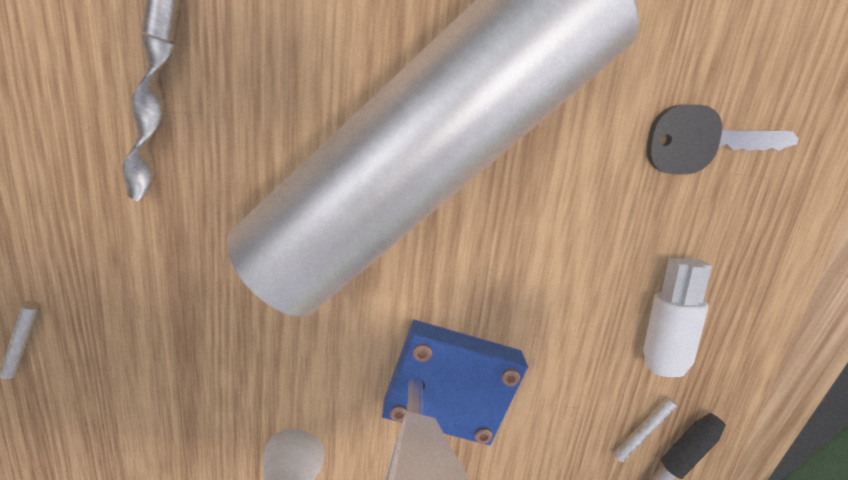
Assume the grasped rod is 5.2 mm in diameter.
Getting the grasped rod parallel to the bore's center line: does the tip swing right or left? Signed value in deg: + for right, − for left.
-1

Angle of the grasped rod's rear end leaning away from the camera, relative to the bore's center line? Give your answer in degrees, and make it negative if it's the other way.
4

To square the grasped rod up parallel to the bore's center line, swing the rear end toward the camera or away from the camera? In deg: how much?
4° toward

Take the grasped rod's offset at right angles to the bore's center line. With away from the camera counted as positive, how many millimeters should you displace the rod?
1.4 mm

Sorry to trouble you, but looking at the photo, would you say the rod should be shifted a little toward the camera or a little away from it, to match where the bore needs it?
away

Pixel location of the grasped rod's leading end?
(415, 383)

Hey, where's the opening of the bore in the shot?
(417, 385)

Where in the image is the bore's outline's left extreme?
(410, 385)

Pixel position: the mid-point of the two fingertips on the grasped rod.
(414, 432)

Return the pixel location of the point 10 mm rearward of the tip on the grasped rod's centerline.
(415, 402)

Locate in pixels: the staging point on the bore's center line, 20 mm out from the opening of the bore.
(417, 424)

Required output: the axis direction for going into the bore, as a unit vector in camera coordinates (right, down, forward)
[-0.02, -0.30, 0.95]

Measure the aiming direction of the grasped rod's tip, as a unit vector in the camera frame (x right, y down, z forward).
[0.00, -0.37, 0.93]

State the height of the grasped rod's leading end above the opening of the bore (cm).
0.03

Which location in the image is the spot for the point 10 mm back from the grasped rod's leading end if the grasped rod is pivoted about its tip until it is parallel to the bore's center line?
(415, 401)

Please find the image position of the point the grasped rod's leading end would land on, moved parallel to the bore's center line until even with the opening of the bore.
(415, 382)

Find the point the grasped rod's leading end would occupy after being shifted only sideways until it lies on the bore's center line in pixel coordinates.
(417, 386)
